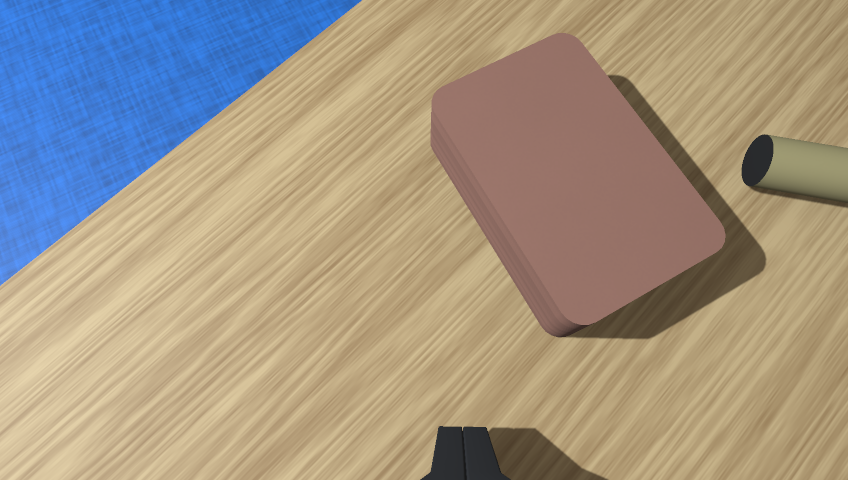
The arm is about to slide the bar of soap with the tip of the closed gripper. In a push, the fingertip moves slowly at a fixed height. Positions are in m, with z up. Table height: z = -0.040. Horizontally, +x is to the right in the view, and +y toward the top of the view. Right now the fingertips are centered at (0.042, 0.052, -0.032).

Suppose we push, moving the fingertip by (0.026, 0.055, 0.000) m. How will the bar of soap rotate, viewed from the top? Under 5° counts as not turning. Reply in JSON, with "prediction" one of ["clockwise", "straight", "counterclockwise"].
{"prediction": "counterclockwise"}

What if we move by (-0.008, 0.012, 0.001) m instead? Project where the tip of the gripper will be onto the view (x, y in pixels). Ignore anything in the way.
(428, 404)
